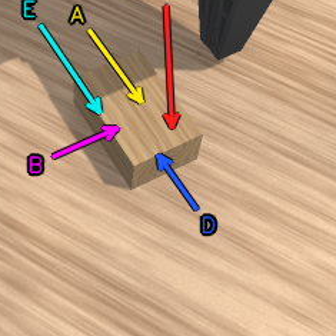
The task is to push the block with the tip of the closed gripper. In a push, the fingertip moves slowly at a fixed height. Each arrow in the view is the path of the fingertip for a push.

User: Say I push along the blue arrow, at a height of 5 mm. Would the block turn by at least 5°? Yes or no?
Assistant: No

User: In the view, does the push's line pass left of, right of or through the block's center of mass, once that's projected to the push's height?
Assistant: Through it

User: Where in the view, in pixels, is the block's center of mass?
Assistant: [135, 117]

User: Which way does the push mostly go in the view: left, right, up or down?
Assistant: up
